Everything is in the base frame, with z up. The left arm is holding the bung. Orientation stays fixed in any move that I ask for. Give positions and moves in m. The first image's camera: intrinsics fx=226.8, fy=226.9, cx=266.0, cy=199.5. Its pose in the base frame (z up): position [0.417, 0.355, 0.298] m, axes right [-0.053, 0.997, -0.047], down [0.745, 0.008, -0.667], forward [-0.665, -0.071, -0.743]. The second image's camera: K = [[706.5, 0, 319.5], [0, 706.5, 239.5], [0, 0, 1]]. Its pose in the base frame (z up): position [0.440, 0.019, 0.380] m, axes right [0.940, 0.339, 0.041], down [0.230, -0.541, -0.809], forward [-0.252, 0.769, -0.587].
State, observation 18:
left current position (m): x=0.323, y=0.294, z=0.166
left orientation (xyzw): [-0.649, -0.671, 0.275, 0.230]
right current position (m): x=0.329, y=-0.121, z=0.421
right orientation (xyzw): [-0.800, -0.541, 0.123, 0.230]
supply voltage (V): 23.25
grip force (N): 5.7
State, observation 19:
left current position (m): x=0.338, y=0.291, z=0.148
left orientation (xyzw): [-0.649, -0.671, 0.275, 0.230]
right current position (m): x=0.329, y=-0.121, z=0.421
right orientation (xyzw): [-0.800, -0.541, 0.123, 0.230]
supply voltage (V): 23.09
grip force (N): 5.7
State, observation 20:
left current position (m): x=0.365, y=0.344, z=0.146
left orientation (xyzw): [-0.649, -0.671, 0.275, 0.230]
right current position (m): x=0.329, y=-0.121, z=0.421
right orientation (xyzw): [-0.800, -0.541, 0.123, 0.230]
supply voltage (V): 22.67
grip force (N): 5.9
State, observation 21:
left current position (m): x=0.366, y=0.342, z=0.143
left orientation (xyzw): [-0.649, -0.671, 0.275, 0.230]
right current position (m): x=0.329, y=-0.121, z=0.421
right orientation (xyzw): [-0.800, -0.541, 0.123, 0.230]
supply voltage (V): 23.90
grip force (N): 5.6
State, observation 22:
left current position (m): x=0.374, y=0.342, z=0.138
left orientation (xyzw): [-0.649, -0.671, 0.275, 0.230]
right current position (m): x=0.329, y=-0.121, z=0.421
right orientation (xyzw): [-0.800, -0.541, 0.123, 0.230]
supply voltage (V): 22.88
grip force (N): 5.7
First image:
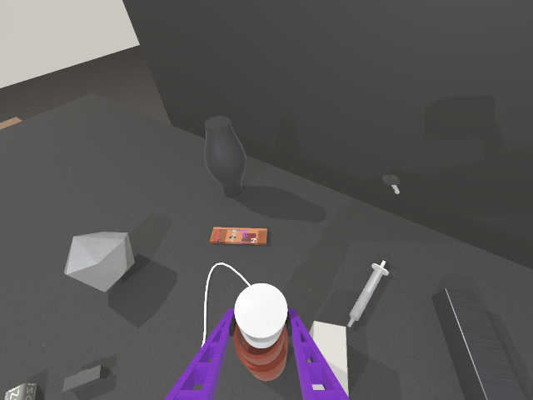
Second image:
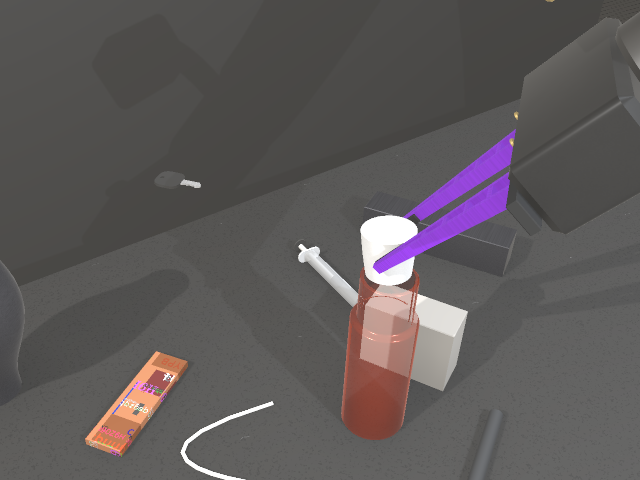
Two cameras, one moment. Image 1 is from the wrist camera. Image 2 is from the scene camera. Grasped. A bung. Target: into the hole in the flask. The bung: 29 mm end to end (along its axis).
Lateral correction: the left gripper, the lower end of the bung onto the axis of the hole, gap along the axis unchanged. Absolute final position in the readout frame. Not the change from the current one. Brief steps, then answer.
Now at x=0.374, y=0.342, z=0.138
Move by x=0.002, y=-0.002, z=0.000
x: 0.374 + 0.002 = 0.376
y: 0.342 - 0.002 = 0.340
z: 0.138 + 0.000 = 0.138
Answer: x=0.376, y=0.340, z=0.138

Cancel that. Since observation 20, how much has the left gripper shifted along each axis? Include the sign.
x=0.009, y=-0.002, z=-0.008
